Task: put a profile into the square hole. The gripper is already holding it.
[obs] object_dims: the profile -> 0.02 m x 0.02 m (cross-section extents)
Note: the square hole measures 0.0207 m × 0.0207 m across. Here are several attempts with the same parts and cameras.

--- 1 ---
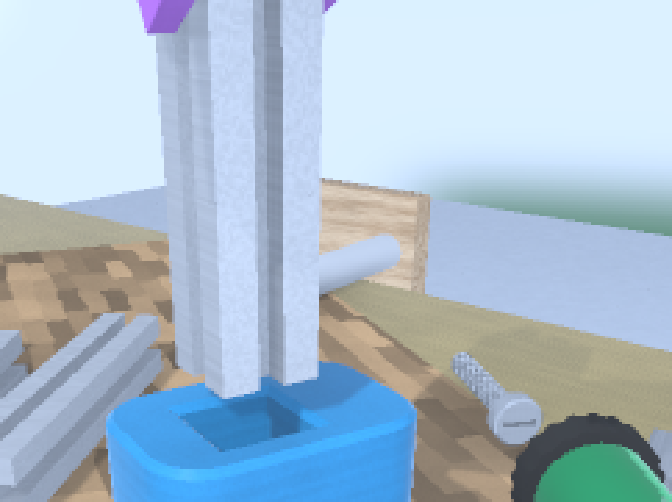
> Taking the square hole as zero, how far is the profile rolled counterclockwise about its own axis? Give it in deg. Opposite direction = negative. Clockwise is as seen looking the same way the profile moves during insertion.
0

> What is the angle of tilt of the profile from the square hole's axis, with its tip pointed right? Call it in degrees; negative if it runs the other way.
0

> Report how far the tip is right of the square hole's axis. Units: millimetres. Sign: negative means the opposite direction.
0.0

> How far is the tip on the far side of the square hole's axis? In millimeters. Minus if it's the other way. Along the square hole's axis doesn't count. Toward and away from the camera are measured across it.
0.0

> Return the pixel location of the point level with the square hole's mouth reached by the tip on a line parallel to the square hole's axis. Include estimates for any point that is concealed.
(247, 415)

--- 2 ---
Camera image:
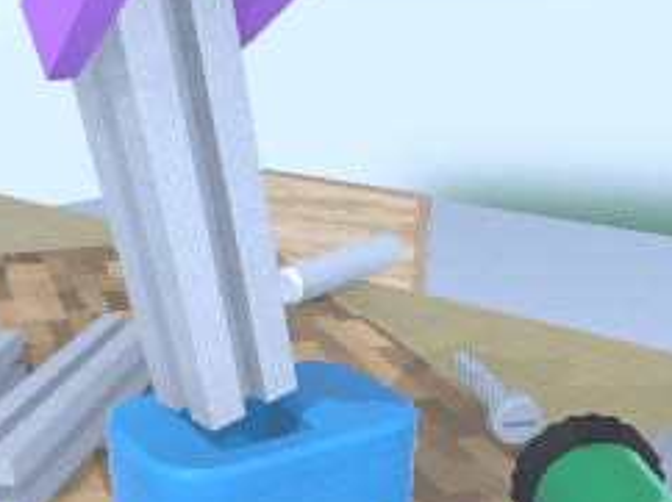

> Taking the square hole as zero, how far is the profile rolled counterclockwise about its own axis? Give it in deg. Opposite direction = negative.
+8

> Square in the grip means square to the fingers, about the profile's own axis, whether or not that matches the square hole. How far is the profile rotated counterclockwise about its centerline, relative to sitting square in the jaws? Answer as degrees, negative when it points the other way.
0

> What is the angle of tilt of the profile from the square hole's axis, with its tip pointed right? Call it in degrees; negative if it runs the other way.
+9

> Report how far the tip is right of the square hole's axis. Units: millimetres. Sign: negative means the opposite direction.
-4.0

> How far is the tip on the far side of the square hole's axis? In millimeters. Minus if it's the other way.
+0.4

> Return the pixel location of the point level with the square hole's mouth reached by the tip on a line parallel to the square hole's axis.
(227, 415)

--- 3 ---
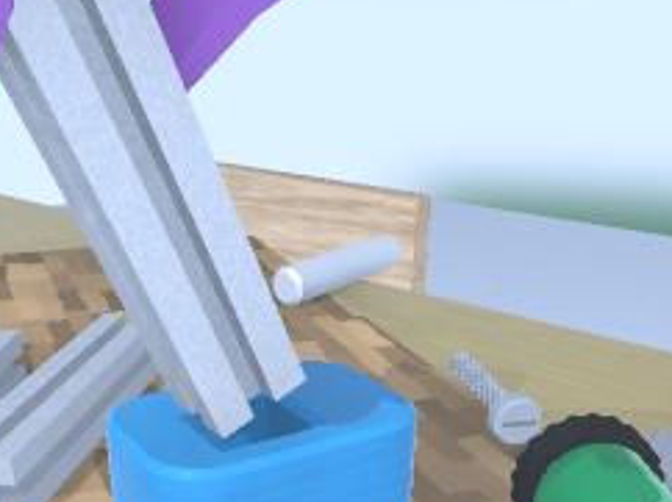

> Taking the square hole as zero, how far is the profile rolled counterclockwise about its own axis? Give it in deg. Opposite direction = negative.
+1

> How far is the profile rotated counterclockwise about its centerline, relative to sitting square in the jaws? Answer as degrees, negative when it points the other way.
0

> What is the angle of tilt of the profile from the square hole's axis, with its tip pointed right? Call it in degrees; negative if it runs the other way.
+20

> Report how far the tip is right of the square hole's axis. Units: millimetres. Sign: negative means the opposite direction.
-1.4

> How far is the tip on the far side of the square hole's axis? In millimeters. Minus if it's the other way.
+1.6

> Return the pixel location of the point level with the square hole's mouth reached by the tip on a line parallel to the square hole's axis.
(240, 412)

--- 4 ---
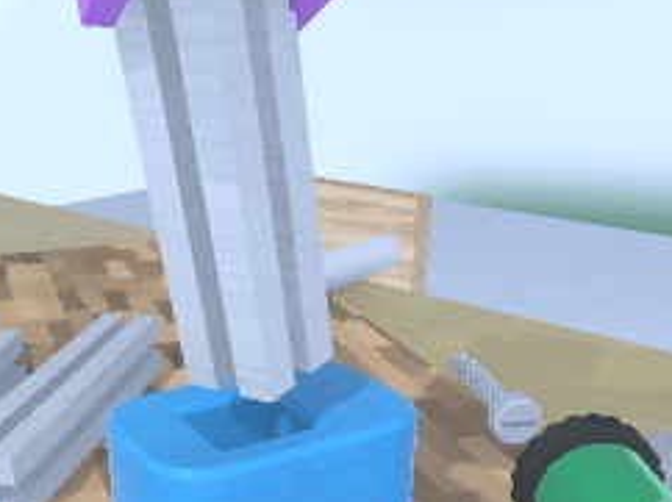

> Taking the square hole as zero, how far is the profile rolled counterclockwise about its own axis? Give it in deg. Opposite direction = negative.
+23

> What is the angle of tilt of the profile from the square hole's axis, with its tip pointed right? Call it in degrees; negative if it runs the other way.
+7

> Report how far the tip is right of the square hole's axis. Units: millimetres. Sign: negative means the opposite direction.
+2.9

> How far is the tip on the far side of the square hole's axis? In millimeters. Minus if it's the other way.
-0.9

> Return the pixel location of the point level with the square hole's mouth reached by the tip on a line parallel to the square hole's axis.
(262, 416)

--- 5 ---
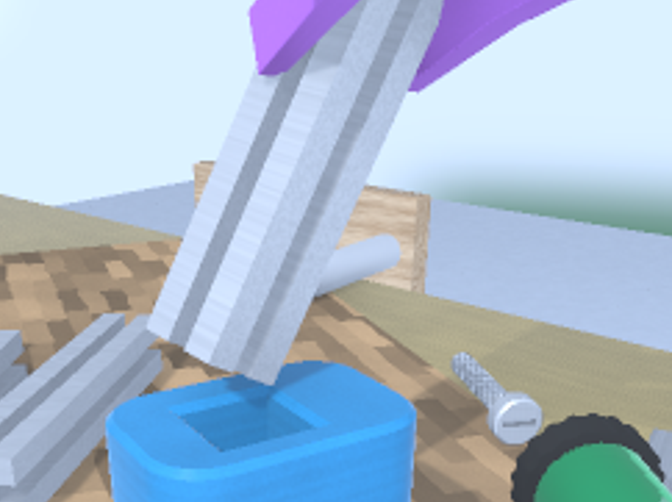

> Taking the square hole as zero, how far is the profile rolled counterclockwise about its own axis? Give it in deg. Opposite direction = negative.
+14

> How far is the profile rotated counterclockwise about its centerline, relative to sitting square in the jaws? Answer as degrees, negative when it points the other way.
+14

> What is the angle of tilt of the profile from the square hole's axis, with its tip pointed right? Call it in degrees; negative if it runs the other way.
-26

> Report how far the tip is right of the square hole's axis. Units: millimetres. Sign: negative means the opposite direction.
-7.1

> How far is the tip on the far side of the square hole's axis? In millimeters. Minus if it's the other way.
+12.0

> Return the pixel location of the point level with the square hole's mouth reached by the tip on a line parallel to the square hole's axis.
(211, 393)

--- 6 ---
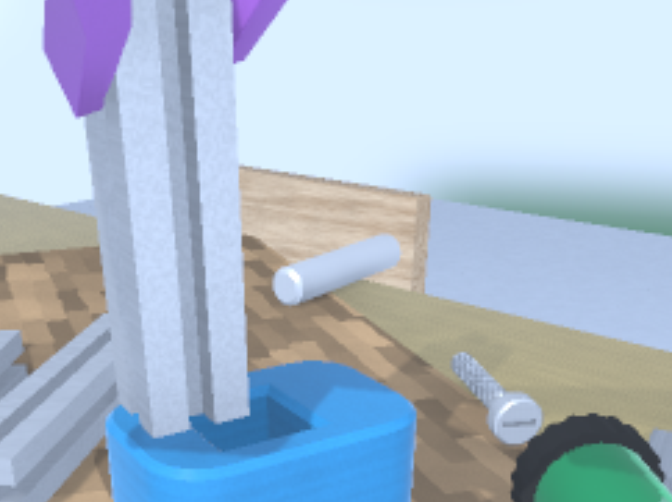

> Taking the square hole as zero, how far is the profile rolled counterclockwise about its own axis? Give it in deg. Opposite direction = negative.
-3

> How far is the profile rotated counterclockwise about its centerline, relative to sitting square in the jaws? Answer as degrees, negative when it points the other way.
-3

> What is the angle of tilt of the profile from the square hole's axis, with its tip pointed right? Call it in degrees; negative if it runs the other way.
+1

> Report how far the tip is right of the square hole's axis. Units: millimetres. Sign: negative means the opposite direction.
-12.7

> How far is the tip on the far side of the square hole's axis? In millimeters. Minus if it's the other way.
+3.9

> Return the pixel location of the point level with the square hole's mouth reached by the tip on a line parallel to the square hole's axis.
(182, 409)

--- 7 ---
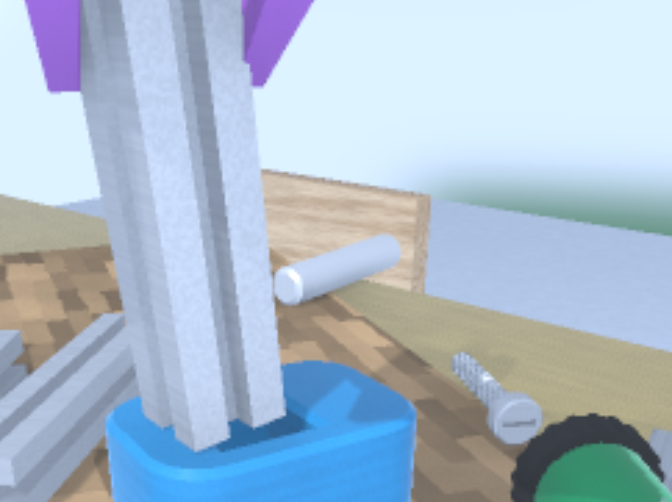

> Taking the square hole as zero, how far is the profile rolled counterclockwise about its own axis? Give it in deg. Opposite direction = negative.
+5

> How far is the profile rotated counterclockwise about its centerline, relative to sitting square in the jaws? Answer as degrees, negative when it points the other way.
+21

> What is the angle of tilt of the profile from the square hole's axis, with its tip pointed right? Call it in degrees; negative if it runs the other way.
+5

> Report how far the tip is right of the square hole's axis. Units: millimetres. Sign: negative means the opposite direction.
-6.5

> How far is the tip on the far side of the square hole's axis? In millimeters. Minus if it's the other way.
-3.1

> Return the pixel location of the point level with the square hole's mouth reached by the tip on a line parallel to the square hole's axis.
(214, 422)

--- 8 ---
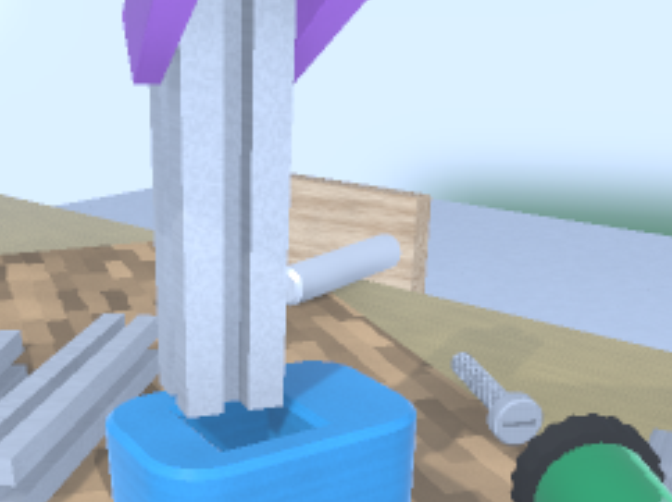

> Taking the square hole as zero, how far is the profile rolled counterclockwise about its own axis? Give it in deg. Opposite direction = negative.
-8

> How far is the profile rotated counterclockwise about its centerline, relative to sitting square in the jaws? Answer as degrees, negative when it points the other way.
0

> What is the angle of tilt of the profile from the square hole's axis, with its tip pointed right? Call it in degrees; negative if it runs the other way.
-2

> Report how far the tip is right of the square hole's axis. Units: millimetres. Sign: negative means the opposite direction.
-5.4

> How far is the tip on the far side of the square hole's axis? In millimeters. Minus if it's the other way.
+9.7

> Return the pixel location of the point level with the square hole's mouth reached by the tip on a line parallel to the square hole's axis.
(219, 396)
